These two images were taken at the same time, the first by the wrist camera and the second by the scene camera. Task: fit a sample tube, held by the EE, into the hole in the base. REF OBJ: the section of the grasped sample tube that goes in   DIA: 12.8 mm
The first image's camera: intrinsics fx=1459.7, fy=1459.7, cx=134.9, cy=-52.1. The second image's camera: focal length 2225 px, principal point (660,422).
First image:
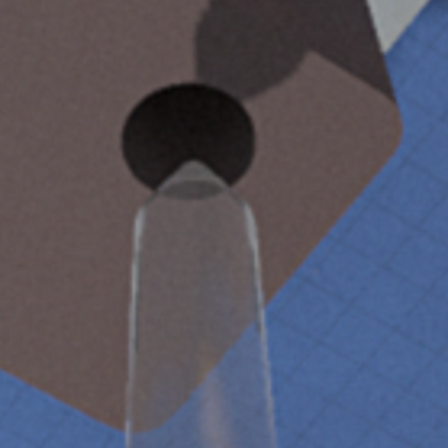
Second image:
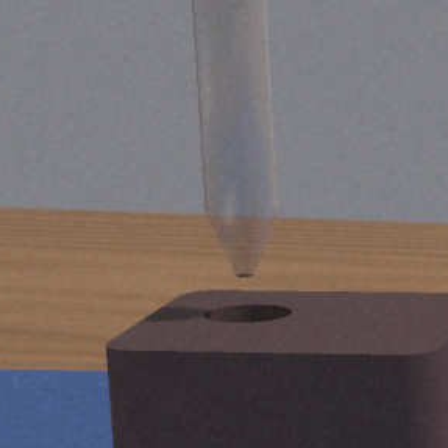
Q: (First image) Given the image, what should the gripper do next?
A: It's lined up and straight, so slide it straight in.
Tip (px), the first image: (193,173)
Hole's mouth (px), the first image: (188,142)
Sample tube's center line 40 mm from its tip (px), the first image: (199,419)
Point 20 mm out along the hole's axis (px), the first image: (190,241)
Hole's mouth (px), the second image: (248,313)
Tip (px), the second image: (245,275)
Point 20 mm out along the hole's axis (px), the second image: (242,204)
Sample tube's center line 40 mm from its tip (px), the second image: (231,51)
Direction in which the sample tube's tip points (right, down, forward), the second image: [0.01, 0.97, 0.26]
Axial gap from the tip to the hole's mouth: 7 mm
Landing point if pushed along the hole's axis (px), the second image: (247,313)
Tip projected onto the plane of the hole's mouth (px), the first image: (192,141)
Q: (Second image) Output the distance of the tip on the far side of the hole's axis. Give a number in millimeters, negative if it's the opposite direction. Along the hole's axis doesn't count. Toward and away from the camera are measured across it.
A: 0
